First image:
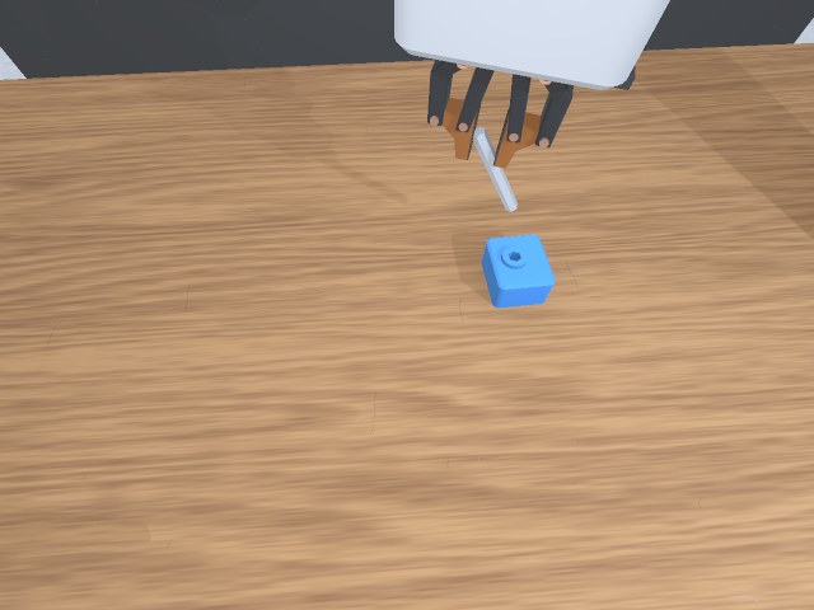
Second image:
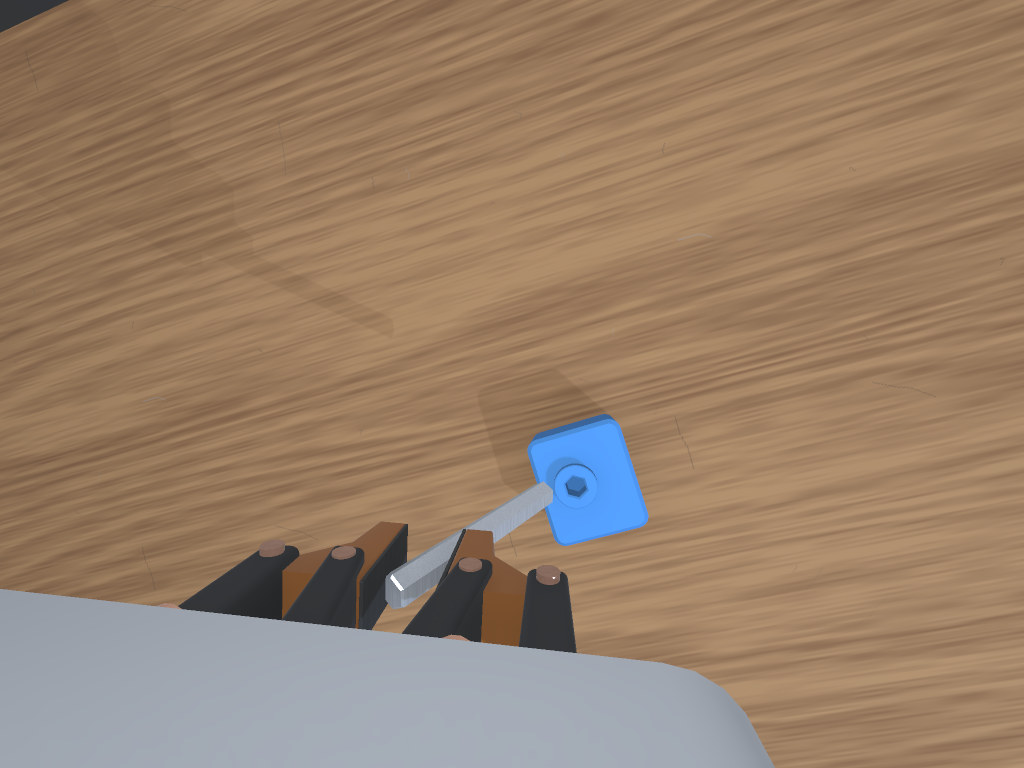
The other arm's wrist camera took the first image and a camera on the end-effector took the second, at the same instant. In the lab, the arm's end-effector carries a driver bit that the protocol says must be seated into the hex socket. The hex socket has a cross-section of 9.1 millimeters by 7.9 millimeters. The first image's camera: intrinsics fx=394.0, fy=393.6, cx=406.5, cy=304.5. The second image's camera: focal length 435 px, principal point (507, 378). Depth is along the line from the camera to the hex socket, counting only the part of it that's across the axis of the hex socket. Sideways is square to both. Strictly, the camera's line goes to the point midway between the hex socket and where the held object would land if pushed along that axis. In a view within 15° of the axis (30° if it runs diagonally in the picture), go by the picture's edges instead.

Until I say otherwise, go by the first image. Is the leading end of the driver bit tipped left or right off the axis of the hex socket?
right
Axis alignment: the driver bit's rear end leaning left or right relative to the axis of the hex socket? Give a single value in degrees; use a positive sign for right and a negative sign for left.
-26
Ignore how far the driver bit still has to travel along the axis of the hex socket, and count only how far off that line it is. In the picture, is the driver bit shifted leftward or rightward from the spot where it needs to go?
It's shifted leftward.
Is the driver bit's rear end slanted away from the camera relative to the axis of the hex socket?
no
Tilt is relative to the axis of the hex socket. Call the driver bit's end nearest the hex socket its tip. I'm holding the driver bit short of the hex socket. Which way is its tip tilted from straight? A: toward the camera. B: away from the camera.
B
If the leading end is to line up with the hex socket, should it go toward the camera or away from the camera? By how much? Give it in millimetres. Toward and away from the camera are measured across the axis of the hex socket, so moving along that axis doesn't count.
toward, 5 mm
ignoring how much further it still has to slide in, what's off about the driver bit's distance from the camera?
it's too far
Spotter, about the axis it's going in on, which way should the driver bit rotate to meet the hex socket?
Counterclockwise
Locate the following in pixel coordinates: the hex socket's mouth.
(514, 255)
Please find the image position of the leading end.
(512, 207)
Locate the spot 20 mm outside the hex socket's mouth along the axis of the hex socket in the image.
(521, 237)
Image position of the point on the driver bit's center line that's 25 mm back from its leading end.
(500, 181)
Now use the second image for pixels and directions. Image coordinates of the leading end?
(544, 492)
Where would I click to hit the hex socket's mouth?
(575, 487)
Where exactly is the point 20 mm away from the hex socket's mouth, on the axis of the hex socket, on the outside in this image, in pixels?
(576, 500)
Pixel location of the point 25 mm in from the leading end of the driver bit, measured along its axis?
(498, 522)
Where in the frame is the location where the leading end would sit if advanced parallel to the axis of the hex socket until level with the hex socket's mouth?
(549, 468)
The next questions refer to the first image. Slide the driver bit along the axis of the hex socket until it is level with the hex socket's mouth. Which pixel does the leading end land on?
(500, 245)
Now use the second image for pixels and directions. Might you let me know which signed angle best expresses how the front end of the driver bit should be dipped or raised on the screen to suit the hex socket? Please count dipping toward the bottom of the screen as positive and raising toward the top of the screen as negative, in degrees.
+7°
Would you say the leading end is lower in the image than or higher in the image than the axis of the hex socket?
higher
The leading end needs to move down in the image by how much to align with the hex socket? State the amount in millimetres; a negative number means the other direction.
7
